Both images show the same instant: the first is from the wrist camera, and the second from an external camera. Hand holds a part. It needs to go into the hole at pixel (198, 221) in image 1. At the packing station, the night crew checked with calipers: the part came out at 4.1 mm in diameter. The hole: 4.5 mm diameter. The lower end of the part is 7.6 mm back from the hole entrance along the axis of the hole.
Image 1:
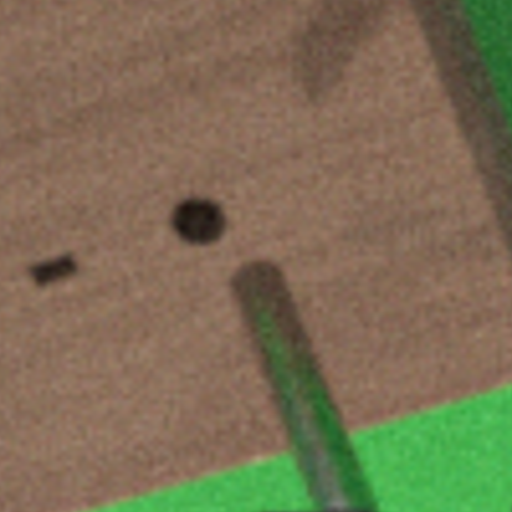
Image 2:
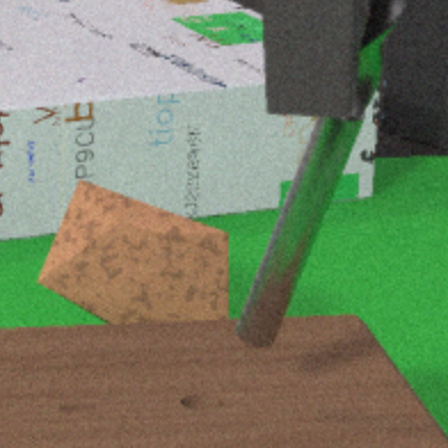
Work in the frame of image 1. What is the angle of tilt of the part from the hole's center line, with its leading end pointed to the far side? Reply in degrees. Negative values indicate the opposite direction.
-8

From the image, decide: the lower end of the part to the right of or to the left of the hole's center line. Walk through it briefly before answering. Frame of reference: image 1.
Leading end at (255, 277), hole at (198, 221)
Gap along the axis ≈ 7.6 mm
Pushed straight in, it lands at (261, 224)
Its miss has a component of 63.1 px right
Scale that way ≈ 12.86 px/mm
Offset = 63.1 / 12.86 = 4.9 mm
Final answer: right

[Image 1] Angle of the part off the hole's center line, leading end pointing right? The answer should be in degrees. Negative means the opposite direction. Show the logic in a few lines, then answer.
Leading end at (255, 277)
20 mm back along its center line: (331, 473)
If it were straight, that would be at (237, 442)
The difference has a component of 99.0 px right
At about 15.2 px/mm, that's 99.0 / 15.2 = 6.5 mm
Its tail end leans asin(6.5 / 20) = 19° that way, so its leading end points left
Final answer: -19
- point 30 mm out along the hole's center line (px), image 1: (158, 461)
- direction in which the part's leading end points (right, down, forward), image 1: [-0.36, -0.63, 0.69]
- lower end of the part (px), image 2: (253, 338)
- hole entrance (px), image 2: (202, 402)
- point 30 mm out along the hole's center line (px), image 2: (213, 115)
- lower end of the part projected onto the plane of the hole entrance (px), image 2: (250, 408)
